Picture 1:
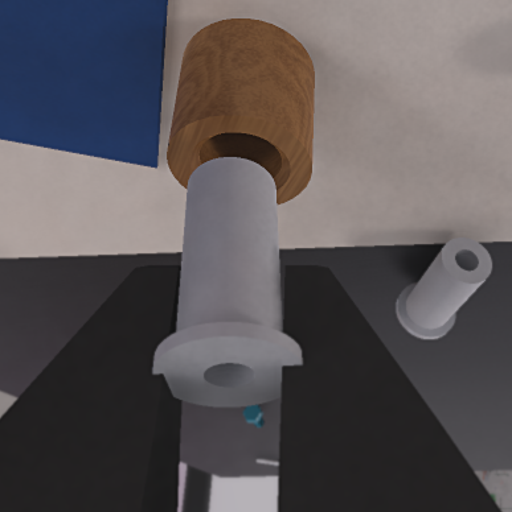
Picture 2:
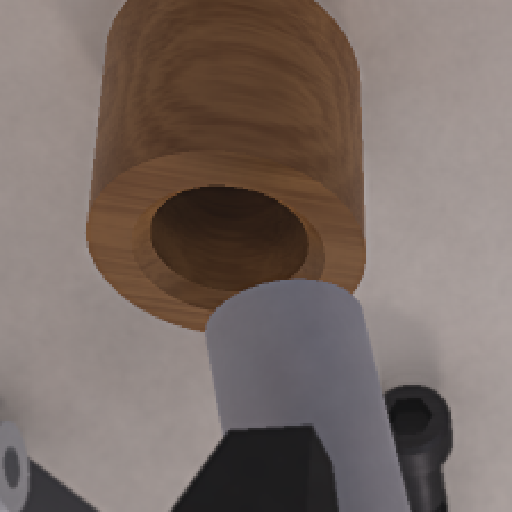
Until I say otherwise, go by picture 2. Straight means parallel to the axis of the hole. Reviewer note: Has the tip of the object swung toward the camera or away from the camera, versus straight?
The tip has swung 2° toward the camera.

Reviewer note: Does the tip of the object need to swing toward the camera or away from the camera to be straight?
The tip needs to swing 2° away from the camera.

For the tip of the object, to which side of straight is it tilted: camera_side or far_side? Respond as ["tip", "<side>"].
["tip", "camera_side"]

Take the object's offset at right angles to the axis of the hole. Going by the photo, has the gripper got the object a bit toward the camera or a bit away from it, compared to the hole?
A bit toward the camera, 2 mm.

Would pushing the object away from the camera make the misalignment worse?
No

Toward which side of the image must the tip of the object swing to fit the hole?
Right

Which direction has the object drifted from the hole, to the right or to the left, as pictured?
It has drifted to the right.
